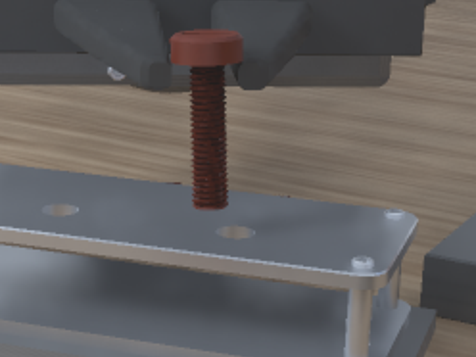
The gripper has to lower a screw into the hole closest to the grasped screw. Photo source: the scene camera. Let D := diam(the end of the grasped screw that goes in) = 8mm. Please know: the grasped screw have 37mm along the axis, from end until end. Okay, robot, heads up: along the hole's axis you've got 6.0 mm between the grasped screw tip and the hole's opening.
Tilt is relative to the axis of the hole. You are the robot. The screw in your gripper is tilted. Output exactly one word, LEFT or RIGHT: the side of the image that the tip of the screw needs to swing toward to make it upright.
LEFT
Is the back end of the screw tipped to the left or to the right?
left
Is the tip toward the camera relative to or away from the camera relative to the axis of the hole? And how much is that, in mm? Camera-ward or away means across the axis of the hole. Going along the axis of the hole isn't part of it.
0.8 mm toward
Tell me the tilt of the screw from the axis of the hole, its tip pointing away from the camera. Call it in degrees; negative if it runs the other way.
-3
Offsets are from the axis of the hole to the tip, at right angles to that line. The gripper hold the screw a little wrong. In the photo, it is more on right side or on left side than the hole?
Left side
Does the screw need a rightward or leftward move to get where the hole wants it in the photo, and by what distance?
Rightward, 5.7 mm
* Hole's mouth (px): (235, 232)
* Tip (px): (210, 206)
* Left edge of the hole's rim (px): (215, 231)
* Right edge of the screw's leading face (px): (227, 206)
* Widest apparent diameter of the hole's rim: 39 px
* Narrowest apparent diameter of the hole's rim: 13 px
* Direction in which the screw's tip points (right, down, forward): [0.02, 0.94, 0.33]
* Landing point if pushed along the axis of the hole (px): (209, 232)
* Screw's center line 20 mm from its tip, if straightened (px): (212, 116)
